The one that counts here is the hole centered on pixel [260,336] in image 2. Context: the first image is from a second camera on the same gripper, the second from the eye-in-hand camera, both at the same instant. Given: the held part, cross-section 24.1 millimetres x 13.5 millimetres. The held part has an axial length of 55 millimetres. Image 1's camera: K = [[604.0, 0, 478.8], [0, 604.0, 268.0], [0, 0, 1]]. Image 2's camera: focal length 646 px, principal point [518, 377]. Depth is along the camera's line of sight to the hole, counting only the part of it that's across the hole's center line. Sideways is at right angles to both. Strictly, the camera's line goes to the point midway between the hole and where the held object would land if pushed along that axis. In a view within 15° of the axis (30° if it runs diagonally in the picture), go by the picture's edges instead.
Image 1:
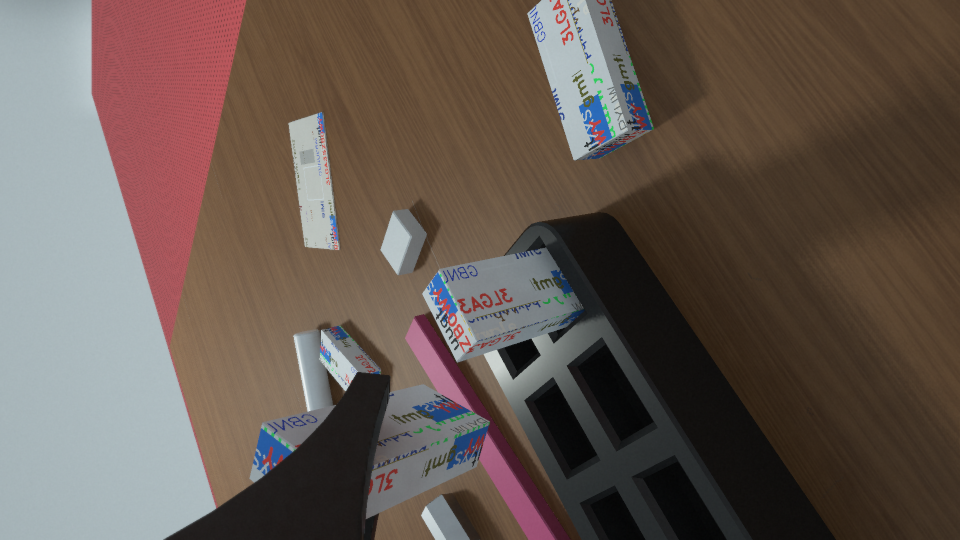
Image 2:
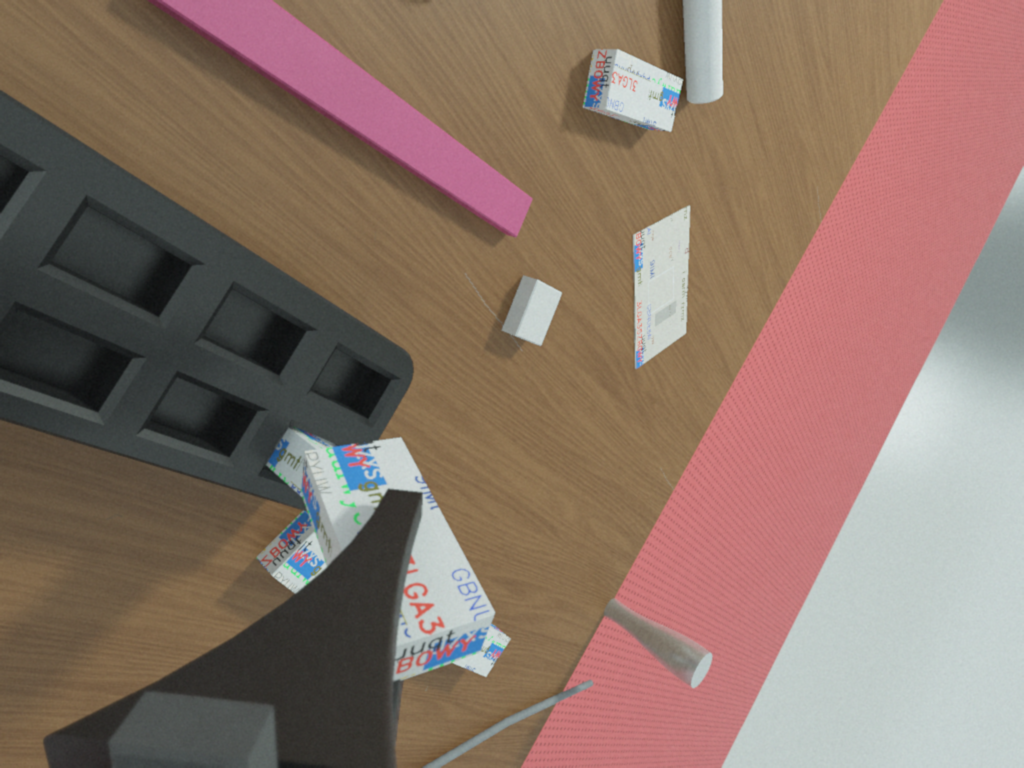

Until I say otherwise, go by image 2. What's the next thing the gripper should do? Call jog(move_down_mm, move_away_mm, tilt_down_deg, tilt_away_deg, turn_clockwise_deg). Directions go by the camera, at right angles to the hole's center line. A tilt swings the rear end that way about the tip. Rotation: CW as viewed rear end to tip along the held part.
jog(-14.0, -14.1, -20, -1, 36)
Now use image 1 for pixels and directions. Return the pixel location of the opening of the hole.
[560, 428]
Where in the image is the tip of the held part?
[449, 424]
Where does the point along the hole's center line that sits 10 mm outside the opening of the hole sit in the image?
[539, 438]
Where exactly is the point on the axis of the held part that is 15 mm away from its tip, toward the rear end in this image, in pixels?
[415, 435]
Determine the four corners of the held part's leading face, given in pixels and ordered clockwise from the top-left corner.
[424, 384], [490, 421], [477, 466], [412, 426]
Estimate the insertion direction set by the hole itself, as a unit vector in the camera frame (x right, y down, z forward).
[0.77, -0.16, 0.61]
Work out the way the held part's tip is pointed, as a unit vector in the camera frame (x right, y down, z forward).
[0.56, 0.01, 0.83]
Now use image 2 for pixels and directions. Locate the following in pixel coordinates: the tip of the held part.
[351, 463]
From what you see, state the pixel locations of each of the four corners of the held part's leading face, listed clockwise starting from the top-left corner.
[304, 450], [400, 436], [393, 475], [300, 491]
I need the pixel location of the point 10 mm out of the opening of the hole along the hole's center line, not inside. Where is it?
[276, 346]
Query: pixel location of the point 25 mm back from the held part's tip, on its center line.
[384, 537]
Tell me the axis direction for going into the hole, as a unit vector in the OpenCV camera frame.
[-0.70, -0.32, 0.64]
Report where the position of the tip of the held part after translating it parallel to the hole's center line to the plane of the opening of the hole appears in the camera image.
[265, 399]
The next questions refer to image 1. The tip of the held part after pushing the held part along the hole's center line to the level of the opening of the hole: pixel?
[567, 377]
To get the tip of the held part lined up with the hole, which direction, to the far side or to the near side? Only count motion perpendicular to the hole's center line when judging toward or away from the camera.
far side
